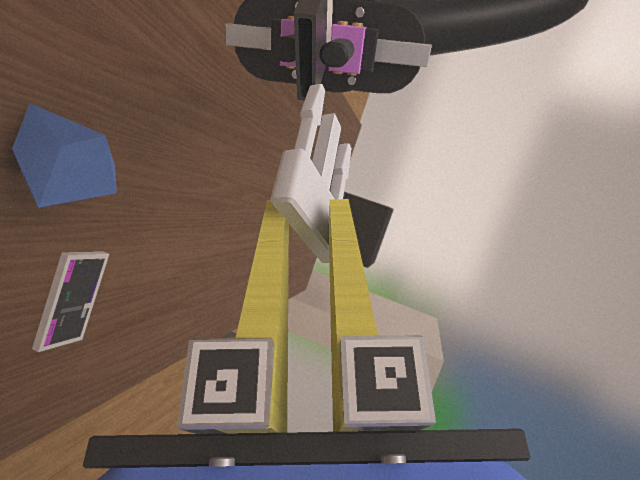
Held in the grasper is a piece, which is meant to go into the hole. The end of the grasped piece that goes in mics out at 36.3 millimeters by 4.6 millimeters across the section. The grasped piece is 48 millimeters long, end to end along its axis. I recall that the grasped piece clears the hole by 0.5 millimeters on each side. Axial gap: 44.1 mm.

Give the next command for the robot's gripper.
Tilt the piece's rear end 7° to the near side, pivoting on its leading end. Twist it 21° clockwise, as seen from its rear end. Move the piece 16.3 mm left and 10.7 mm to the far side. Then push it straight in.
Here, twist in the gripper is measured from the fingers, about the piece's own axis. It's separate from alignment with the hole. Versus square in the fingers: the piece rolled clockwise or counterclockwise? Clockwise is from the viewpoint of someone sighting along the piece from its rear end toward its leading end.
counterclockwise
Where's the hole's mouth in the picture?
(305, 61)
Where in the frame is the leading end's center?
(332, 120)
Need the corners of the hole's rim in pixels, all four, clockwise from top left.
(298, 17), (311, 19), (312, 98), (300, 97)
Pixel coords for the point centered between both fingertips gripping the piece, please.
(308, 210)
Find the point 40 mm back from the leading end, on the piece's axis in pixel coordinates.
(312, 215)
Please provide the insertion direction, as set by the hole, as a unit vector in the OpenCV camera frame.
[0.17, -0.82, 0.55]
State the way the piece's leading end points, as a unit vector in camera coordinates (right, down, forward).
[0.17, -0.88, 0.44]
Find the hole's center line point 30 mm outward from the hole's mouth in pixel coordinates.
(291, 105)
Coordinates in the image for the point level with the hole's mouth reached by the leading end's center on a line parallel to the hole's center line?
(348, 51)
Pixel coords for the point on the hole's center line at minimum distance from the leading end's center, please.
(283, 128)
